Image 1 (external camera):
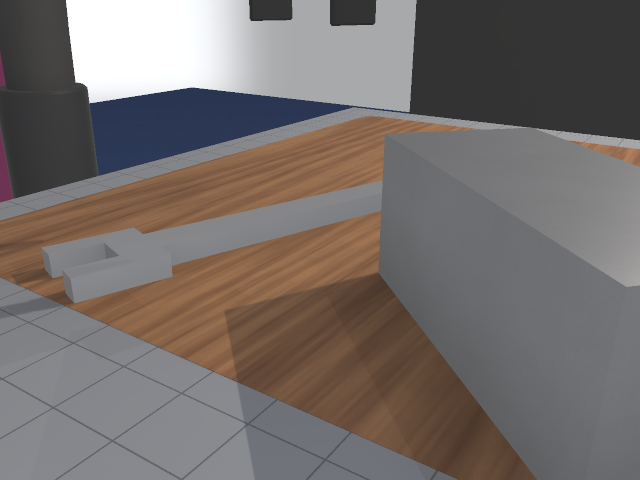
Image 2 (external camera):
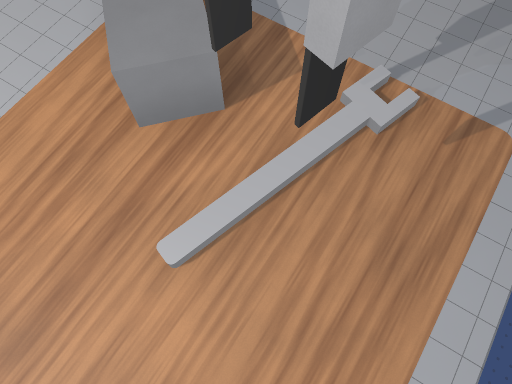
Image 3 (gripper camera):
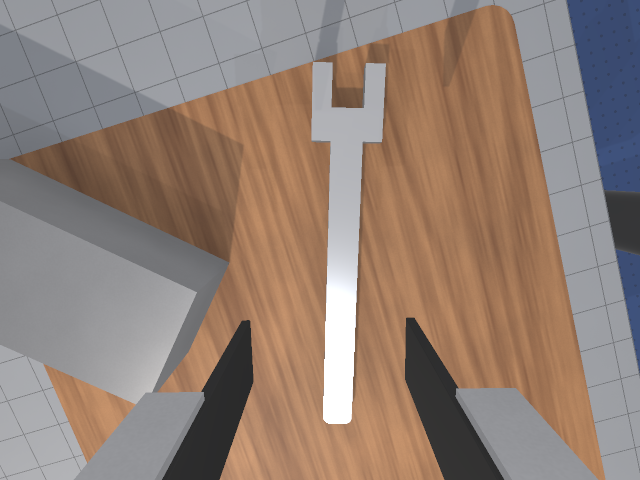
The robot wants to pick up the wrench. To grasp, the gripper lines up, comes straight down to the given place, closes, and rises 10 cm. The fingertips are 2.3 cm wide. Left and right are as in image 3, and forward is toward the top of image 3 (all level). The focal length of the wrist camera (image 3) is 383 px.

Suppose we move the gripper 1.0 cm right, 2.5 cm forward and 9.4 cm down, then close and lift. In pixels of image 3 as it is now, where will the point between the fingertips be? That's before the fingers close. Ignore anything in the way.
[344, 237]

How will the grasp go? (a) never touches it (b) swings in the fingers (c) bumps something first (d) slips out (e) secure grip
e
